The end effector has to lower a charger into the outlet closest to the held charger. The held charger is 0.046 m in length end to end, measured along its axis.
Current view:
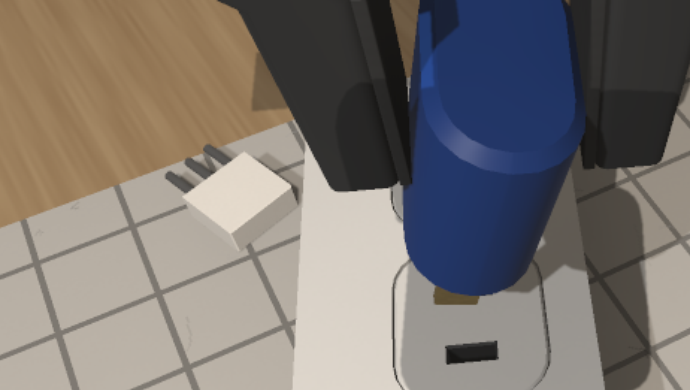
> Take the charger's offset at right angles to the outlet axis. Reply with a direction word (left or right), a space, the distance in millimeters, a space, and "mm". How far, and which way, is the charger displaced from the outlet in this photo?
left 1.0 mm
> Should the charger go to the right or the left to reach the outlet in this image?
The right
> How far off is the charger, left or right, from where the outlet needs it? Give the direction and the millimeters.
1.0 mm left
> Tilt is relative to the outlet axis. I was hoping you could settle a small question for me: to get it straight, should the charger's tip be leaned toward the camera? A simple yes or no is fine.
Yes
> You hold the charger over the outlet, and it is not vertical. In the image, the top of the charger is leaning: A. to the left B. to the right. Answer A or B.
B
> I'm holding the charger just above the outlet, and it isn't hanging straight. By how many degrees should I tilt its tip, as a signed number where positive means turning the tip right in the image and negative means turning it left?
11.4°
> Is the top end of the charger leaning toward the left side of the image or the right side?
Right side
